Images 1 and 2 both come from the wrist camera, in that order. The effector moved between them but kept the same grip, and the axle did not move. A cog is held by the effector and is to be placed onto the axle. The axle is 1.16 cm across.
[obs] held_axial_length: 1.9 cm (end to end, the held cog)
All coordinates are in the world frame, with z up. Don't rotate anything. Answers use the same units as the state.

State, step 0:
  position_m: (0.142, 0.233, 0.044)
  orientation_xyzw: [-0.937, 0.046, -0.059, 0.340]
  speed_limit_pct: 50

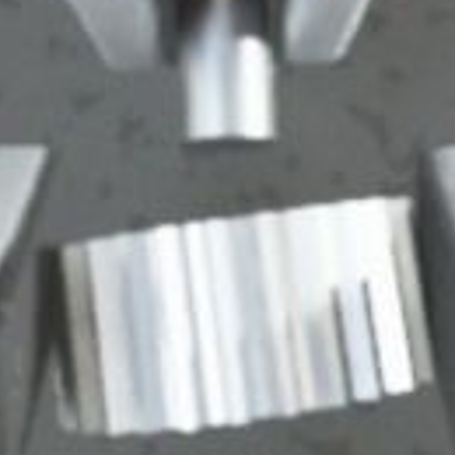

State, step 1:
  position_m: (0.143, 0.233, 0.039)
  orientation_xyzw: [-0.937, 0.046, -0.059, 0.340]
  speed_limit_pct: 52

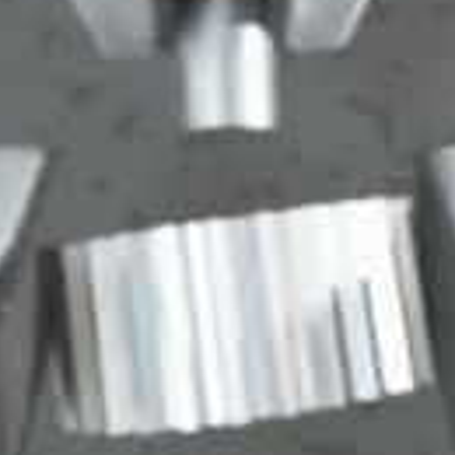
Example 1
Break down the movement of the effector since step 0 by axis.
(0.001, 0.000, -0.005)
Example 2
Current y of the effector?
0.233 m
